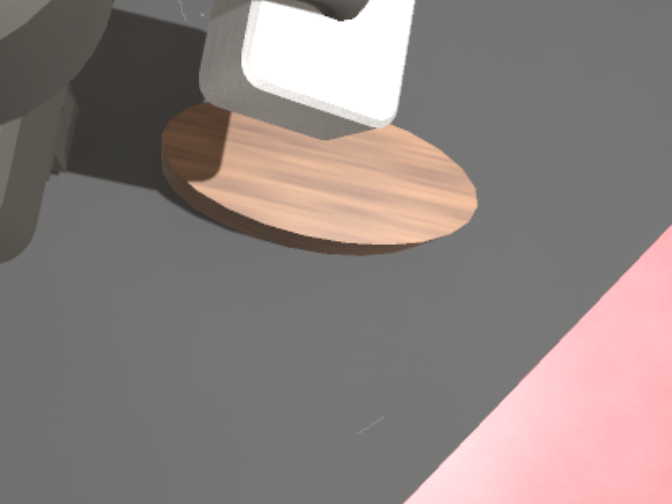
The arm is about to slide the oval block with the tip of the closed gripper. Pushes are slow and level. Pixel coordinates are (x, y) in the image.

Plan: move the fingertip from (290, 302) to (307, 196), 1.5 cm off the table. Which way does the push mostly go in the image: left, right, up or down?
up

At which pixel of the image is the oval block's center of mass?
(309, 179)

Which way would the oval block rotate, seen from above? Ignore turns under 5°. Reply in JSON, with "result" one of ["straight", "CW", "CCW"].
{"result": "straight"}
